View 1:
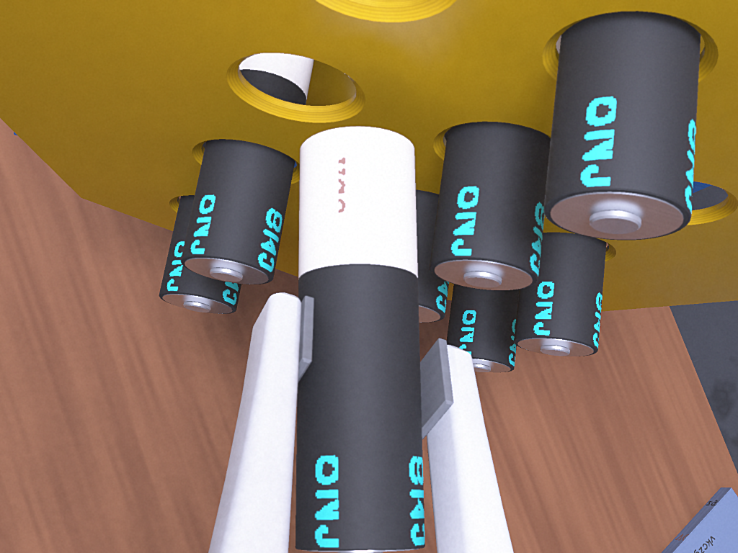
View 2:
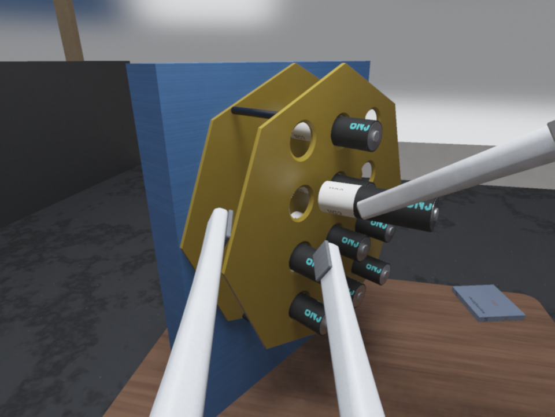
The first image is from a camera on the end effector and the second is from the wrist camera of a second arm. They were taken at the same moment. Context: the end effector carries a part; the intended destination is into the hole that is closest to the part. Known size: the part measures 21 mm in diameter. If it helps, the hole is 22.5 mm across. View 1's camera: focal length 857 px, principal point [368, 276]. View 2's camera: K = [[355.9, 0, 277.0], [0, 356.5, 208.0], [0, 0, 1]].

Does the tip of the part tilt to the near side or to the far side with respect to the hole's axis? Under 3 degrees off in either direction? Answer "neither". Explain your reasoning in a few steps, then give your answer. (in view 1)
If it were straight, the part would be seen about 67° from end-on
It's seen about 66° from end-on
Its rear end leans 67 - 66 = 1° to the near side, so its tip points to the far side
=> neither

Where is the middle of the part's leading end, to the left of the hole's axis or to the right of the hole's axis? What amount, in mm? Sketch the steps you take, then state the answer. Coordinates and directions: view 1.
Tip at [357, 150], hole at [296, 90]
Gap along the axis ≈ 10.2 mm
Pushed straight in, it lands at [365, 100]
Its miss has a component of 70.1 px right
Scale that way ≈ 5.37 px/mm
Offset = 70.1 / 5.37 = 13.1 mm
=> 13.1 mm right

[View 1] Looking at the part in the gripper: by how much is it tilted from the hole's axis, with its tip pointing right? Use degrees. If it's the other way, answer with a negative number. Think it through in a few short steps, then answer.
Tip at [357, 150]
50 mm back along its center line: [359, 424]
If it were straight, that would be at [312, 421]
The difference has a component of 46.5 px right
At about 5.93 px/mm, that's 46.5 / 5.93 = 7.8 mm
Its rear end leans asin(7.8 / 50) = 9° that way, so its tip points left
=> -9
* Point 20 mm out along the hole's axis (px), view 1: [277, 189]
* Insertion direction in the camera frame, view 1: [0.15, -0.95, 0.26]
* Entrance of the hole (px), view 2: [301, 203]
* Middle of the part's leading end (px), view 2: [325, 196]
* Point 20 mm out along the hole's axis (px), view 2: [325, 211]
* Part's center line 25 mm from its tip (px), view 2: [360, 202]
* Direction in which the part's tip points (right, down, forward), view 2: [-0.82, -0.16, 0.55]
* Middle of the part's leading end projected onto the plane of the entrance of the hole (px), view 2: [313, 192]

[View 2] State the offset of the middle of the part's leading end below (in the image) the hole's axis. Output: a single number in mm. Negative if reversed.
-9.3

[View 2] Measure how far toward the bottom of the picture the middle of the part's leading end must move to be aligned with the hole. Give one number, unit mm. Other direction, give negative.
+9.3
